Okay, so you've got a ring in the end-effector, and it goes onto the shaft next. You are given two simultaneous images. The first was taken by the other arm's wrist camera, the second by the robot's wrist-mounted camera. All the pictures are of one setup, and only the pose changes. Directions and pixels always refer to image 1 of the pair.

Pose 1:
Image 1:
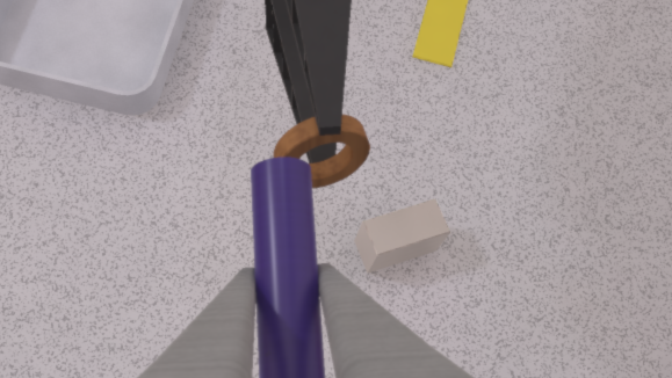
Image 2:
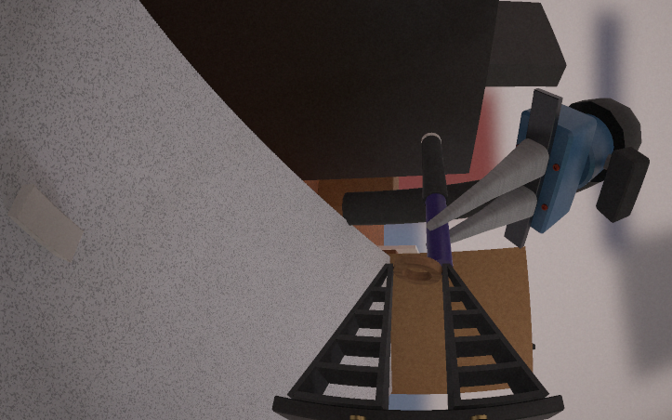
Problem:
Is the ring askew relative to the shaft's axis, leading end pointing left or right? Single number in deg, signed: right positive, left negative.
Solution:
+12
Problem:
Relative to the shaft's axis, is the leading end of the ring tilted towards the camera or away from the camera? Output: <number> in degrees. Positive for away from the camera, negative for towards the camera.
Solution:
-8
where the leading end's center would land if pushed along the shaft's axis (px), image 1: [326, 188]

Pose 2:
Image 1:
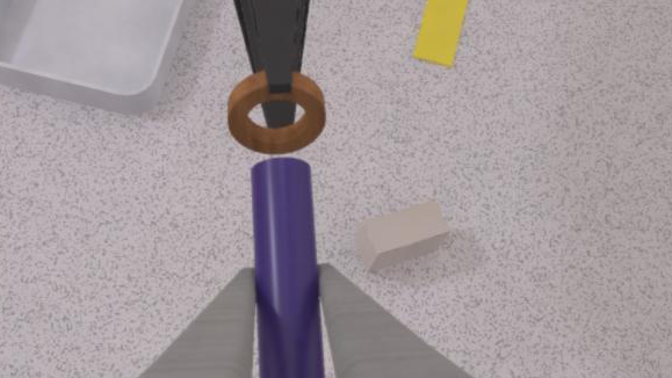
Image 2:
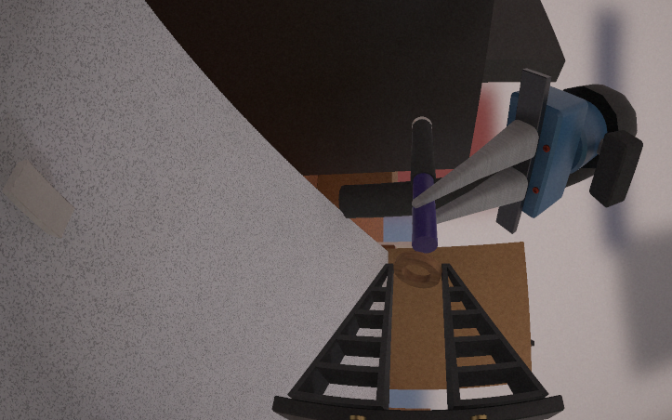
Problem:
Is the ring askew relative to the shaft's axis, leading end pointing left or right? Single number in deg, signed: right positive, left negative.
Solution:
0
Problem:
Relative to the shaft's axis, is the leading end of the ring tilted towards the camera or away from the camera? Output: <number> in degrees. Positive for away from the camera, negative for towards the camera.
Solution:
-15
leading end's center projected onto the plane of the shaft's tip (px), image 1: [279, 176]

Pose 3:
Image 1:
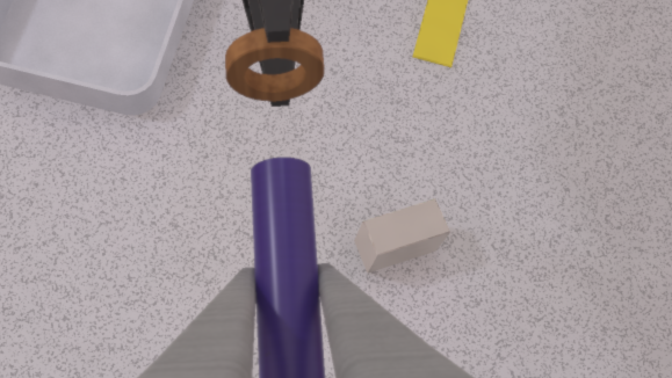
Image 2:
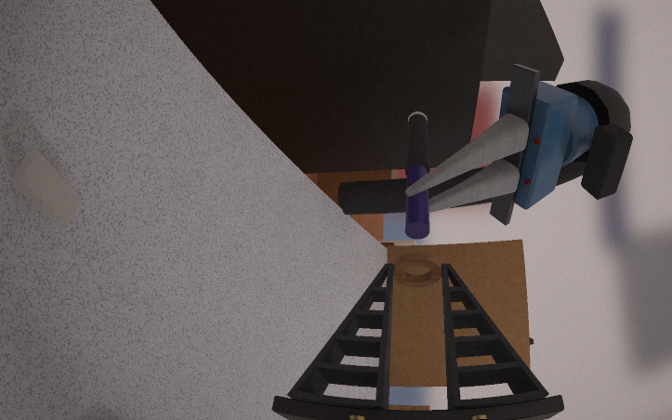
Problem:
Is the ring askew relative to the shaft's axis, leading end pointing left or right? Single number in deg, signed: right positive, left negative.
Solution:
0
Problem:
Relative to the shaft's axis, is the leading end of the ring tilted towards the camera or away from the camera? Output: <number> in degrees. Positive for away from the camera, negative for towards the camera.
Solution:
0
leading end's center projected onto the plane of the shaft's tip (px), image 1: [280, 170]

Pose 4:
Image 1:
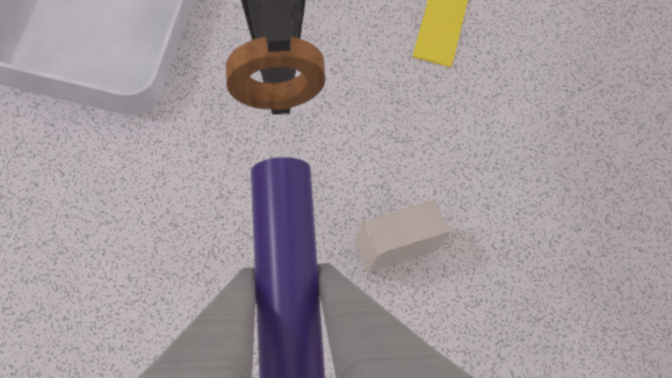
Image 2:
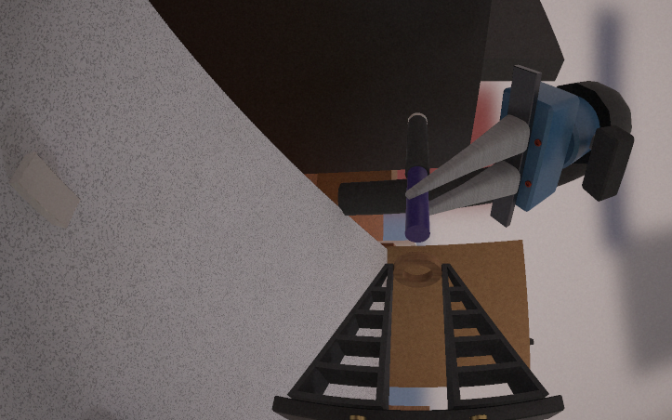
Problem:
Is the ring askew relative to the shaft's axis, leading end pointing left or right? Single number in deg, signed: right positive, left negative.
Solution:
0
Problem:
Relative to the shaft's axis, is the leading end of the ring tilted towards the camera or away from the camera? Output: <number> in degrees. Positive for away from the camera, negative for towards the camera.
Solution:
0
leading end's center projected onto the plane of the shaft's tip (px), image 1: [280, 170]
